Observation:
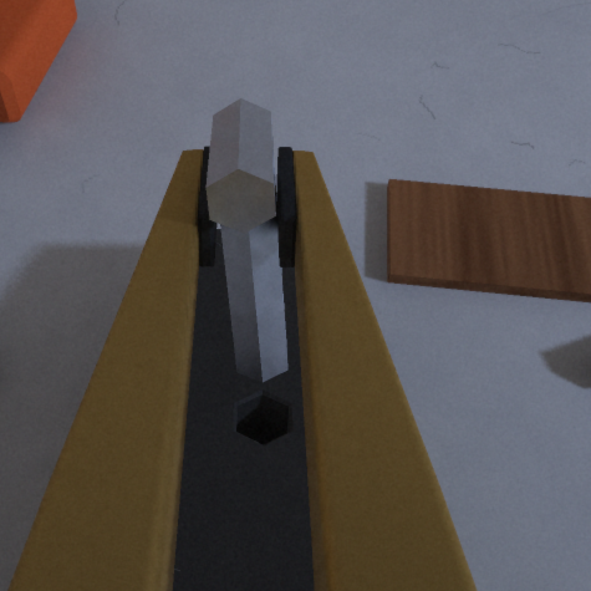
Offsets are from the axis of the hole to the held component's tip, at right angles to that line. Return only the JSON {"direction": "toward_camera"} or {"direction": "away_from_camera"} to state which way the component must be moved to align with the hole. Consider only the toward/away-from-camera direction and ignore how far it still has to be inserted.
{"direction": "toward_camera"}
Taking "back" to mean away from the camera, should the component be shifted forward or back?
forward
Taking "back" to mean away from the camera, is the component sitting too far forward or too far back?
too far back
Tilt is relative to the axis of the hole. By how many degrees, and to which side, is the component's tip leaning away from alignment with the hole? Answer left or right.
5 degrees, right
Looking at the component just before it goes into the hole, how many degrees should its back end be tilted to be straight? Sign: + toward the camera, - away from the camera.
+3°
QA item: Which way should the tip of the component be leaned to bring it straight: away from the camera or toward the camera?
The tip should be leaned 3° away from the camera.
